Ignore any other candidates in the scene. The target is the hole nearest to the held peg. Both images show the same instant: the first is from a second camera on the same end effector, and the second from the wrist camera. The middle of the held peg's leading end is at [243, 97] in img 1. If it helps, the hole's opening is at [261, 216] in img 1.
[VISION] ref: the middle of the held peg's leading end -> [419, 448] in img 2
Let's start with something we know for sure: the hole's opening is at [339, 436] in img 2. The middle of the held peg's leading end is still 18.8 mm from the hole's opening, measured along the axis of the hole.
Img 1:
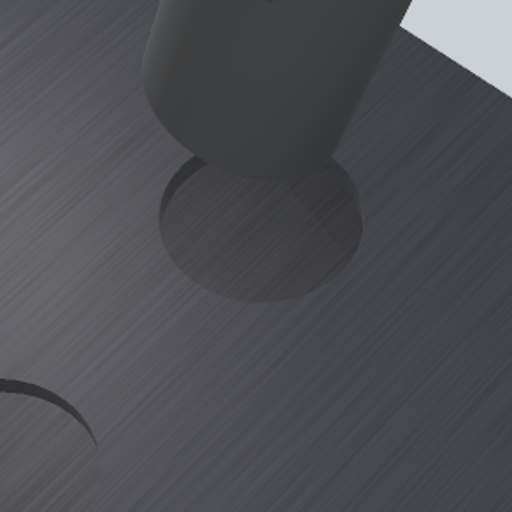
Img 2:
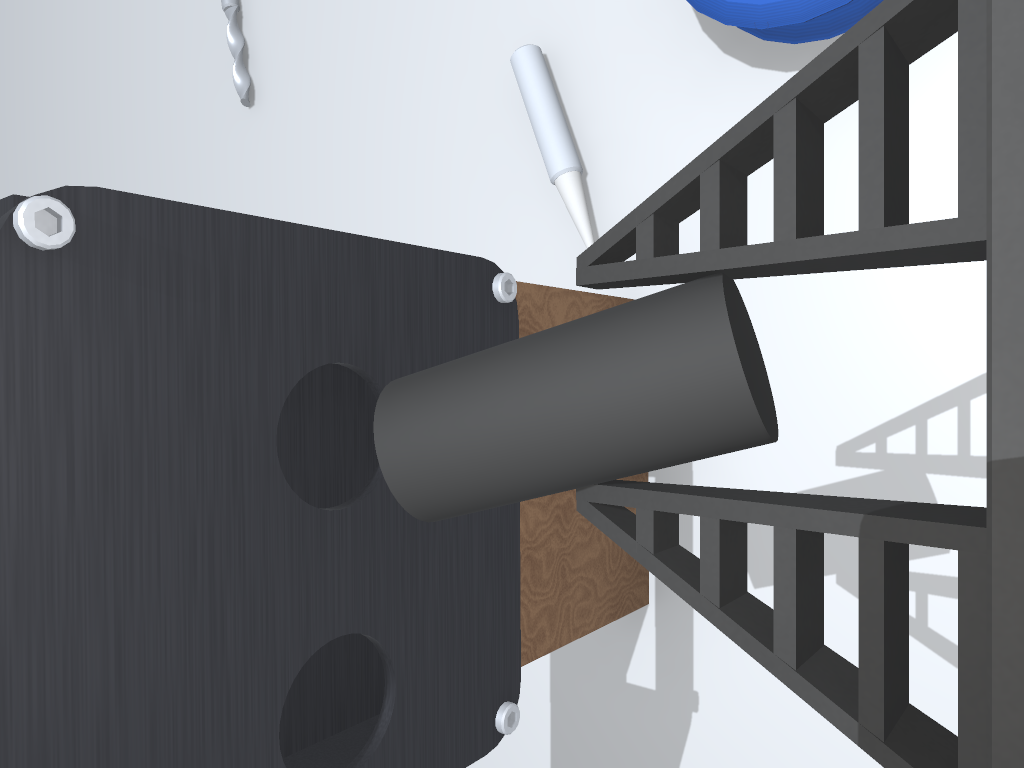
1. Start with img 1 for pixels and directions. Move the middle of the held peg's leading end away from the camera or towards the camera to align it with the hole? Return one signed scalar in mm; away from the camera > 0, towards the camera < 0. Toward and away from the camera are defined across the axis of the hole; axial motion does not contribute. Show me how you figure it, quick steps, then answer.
Img 1: tip at [243, 97], hole at [261, 216]
Img 2: tip at [419, 448], hole at [339, 436]
Let g be the gap along the axis, d the offset away from img 1's camera, and s the offset to the right in img 1
s ≈ -1.2 mm
In img 1 it looks 11.6 mm out along the axis: 0.63 g + 0.78 d = 11.6
In img 2 it looks 11.4 mm out along the axis: 0.63 g - 0.59 d + 0.5 s = 11.4
Solving: g = 18.8 mm, d = -0.3 mm
Answer: 0.3
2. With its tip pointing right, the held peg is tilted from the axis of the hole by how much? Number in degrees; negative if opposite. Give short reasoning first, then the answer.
Tip at [243, 97]
10 mm back along its center line: [275, 20]
If it were straight, that would be at [239, 19]
The difference has a component of 36.0 px right
At about 10.49 px/mm, that's 36.0 / 10.49 = 3.4 mm
Its tail end leans asin(3.4 / 10) = 20° that way, so its tip points left
Answer: -20
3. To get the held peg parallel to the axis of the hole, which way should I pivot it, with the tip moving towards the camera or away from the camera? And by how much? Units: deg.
Away, 3 degrees
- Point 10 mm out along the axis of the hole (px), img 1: [258, 155]
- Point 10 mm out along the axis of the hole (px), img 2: [381, 438]
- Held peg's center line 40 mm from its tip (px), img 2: [686, 373]
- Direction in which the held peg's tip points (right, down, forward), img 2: [-0.87, 0.27, 0.41]
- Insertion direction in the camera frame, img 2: [-0.79, 0.00, 0.62]
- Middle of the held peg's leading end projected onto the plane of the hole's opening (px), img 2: [335, 442]
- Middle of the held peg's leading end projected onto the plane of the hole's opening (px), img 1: [250, 218]
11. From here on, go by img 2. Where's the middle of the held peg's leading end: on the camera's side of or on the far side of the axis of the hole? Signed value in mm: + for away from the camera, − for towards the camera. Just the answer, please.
-0.6
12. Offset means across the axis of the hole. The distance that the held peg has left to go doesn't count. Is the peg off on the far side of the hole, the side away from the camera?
No
